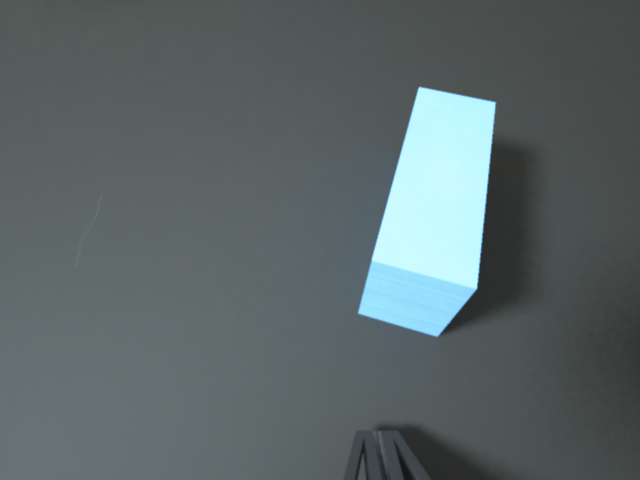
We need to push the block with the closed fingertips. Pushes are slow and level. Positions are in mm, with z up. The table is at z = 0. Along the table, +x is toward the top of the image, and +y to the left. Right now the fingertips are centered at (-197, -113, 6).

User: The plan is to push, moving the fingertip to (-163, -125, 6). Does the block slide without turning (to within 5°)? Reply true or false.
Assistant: true

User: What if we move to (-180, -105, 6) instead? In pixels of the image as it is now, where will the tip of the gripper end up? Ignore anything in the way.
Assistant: (343, 369)
